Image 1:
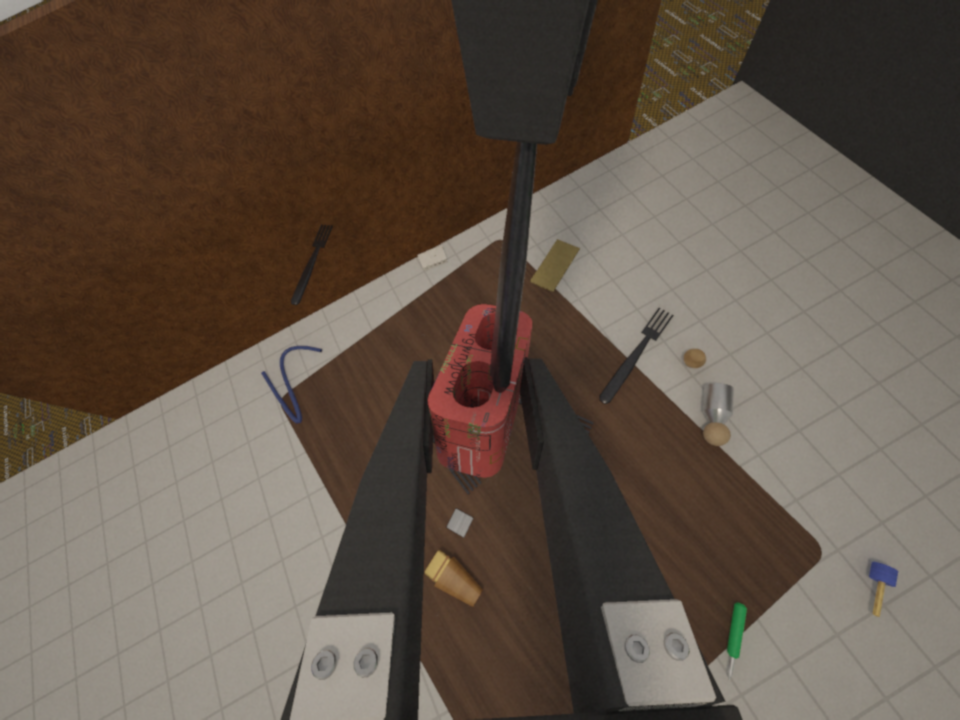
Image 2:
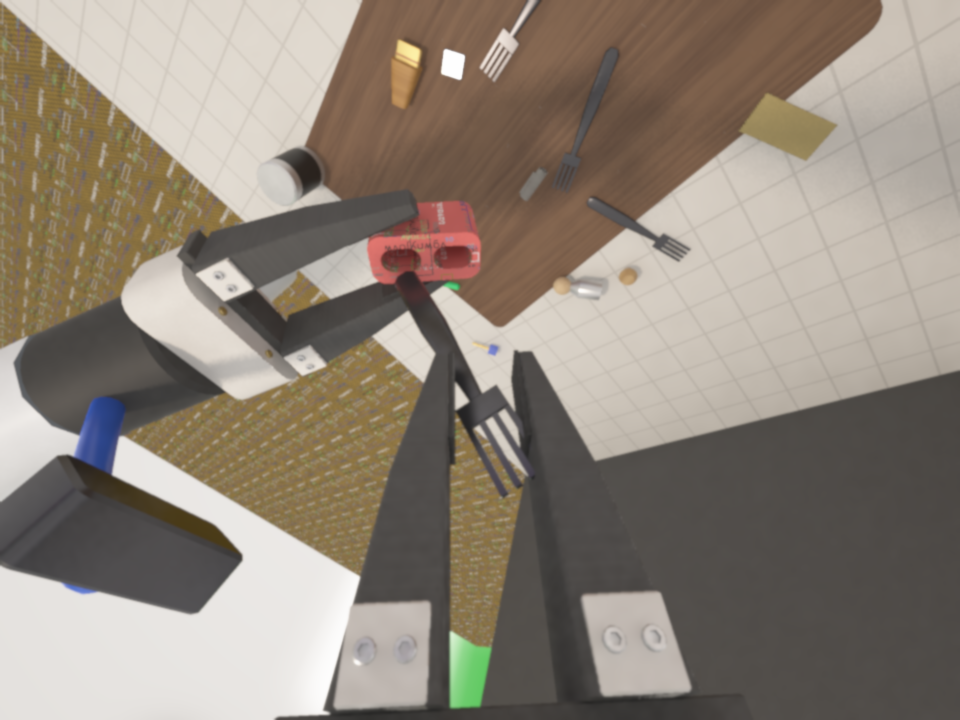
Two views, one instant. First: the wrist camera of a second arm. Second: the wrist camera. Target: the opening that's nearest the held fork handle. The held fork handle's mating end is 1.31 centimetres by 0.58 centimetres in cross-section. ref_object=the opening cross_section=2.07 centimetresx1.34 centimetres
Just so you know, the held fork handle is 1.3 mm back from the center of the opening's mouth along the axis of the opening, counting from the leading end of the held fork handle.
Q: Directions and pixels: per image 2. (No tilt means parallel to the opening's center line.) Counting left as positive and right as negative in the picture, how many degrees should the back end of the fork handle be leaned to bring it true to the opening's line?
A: 17°
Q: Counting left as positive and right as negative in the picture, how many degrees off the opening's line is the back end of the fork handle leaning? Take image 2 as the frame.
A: -17°
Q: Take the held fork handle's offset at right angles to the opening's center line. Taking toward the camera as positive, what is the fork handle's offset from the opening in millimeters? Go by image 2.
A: -8.2 mm
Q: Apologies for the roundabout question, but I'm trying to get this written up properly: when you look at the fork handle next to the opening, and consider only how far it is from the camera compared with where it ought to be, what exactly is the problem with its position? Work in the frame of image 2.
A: It's too far from the camera
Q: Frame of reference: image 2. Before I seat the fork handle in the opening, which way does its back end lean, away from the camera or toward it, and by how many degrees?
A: Toward the camera, by 3 degrees.
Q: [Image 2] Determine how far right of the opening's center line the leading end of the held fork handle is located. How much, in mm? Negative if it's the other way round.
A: 1.3
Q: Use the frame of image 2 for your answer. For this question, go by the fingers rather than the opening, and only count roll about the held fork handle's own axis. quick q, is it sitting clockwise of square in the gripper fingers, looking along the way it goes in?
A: no
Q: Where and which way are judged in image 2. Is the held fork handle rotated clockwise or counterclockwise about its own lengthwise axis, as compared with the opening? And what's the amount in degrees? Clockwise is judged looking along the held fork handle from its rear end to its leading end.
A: 22 degrees counterclockwise
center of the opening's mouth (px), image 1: [474, 383]
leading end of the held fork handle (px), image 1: [498, 386]
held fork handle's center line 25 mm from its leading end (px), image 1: [506, 319]
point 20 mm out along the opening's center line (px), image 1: [474, 343]
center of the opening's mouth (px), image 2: [401, 260]
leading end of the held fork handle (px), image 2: [403, 275]
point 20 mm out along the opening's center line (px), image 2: [400, 282]
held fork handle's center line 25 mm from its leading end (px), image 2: [418, 301]
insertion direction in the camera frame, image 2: [-0.12, -0.71, 0.70]
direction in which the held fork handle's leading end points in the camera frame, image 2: [-0.41, -0.64, 0.65]
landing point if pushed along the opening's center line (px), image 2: [403, 274]
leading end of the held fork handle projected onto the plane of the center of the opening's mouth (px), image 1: [498, 388]
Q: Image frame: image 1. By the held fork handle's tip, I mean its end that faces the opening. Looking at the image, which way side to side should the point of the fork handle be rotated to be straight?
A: Right
